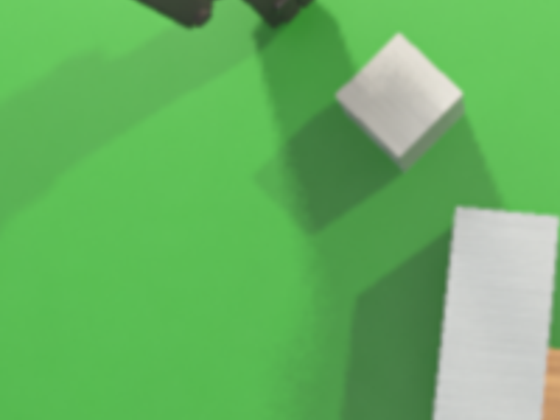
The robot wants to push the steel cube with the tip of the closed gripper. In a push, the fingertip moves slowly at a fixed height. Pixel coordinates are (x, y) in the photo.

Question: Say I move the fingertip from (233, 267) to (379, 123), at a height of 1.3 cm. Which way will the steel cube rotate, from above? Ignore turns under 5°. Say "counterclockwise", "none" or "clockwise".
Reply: none
